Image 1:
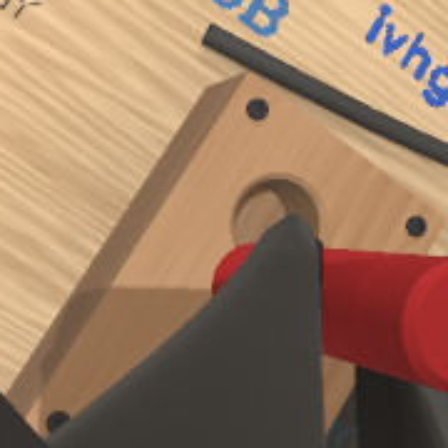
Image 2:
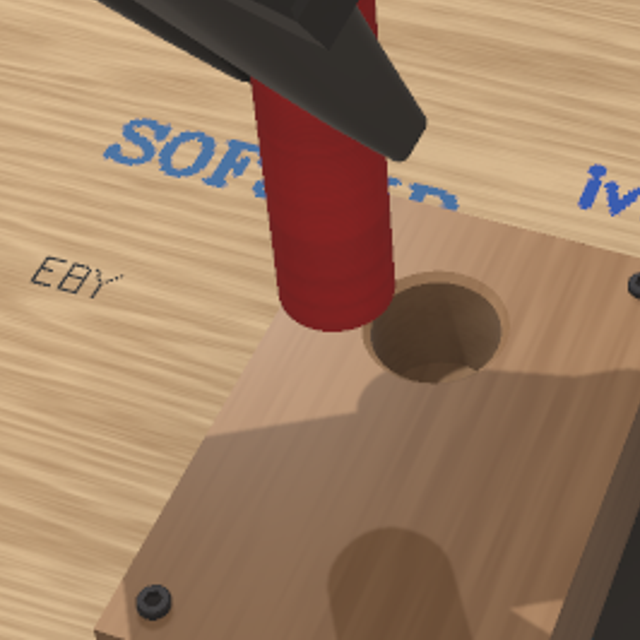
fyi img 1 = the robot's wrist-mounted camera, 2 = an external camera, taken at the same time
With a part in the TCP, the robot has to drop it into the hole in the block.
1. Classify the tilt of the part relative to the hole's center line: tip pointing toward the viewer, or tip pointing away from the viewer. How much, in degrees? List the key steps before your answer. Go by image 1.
Tip at (250, 286)
50 mm back along its center line: (390, 312)
If it were straight, that would be at (390, 312)
The difference has a component of 0.0 px toward the viewer
At about 7.12 px/mm, that's 0.0 / 7.12 = 0.0 mm
Its back end leans asin(0.0 / 50) = 0° that way
Answer: 0°
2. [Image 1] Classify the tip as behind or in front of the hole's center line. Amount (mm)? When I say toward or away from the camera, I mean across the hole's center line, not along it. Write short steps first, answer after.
Image 1: tip at (250, 286), hole at (279, 225)
Image 2: tip at (337, 293), hole at (435, 326)
Let g be the gap along the axis, d the offset away from image 1's camera, and s the offset downward in image 1
s ≈ 11.6 mm
In image 1 it looks -4.7 mm out along the axis: 0.37 g + 0.92 d - 0.07 s = -4.7
In image 2 it looks 4.9 mm out along the axis: 0.65 g + 0.05 d - 0.76 s = 4.9
Solving: g = 22.1 mm, d = -13.1 mm
Answer: in front, 13.1 mm
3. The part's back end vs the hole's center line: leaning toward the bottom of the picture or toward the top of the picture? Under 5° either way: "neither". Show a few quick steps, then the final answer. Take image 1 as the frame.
Tip at (250, 286)
50 mm back along its center line: (390, 312)
If it were straight, that would be at (390, 312)
The difference has a component of 0.0 px toward the bottom of the picture
At about 8.08 px/mm, that's 0.0 / 8.08 = 0.0 mm
Its back end leans asin(0.0 / 50) = 0° that way
Answer: neither
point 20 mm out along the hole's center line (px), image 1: (321, 226)
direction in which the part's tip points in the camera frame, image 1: [-0.35, 0.06, 0.94]
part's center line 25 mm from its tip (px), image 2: (323, 152)
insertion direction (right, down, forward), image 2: [0.01, 0.75, 0.67]
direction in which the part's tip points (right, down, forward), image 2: [0.01, 0.75, 0.67]
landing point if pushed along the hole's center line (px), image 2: (348, 402)
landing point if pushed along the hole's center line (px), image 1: (210, 278)
